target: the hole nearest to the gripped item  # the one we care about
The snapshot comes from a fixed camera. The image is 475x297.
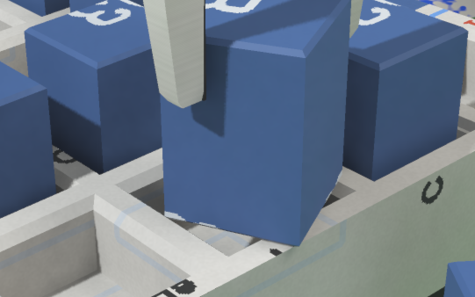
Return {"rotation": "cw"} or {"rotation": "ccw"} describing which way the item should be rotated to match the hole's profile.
{"rotation": "cw"}

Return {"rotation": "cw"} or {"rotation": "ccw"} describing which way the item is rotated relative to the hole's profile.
{"rotation": "ccw"}

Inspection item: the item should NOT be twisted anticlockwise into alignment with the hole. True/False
True

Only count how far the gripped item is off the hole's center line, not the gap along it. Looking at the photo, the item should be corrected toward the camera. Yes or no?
No

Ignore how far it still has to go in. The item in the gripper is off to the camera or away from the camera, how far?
To the camera, 4.5 mm.

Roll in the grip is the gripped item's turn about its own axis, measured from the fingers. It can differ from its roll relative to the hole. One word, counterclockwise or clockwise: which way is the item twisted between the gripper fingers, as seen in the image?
counterclockwise

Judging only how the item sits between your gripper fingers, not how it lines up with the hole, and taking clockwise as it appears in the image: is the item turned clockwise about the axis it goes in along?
No

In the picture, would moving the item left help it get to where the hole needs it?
Yes

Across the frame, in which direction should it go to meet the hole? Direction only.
left
